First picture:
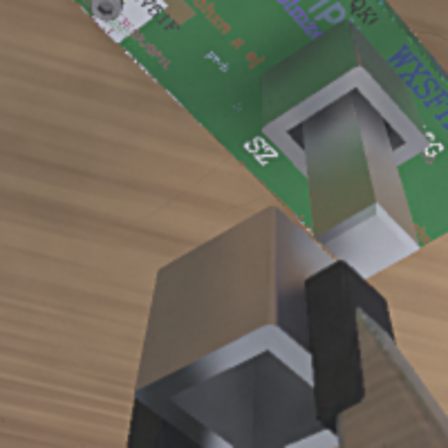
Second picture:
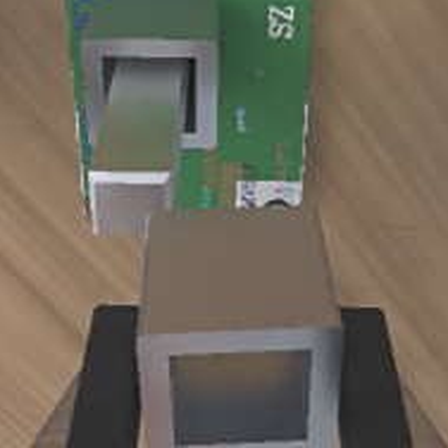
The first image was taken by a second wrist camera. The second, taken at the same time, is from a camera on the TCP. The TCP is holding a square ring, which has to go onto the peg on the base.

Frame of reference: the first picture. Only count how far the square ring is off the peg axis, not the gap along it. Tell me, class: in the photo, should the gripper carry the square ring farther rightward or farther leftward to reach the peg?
It should carry it farther rightward.
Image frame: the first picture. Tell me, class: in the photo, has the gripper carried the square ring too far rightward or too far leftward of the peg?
It has carried it too far leftward.
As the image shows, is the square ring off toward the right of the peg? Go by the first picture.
No
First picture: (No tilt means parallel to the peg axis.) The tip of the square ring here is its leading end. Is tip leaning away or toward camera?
toward
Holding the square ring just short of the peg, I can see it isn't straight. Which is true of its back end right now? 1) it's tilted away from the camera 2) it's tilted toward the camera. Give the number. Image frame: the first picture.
1
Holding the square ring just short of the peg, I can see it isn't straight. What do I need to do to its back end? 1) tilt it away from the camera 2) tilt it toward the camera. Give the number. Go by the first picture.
2
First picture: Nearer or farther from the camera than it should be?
farther
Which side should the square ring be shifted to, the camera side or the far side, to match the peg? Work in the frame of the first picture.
The camera side, 1.8 mm.
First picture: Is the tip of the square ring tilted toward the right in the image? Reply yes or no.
yes
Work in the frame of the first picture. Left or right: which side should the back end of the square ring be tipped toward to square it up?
Right
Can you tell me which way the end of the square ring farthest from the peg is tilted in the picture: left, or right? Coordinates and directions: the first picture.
Left
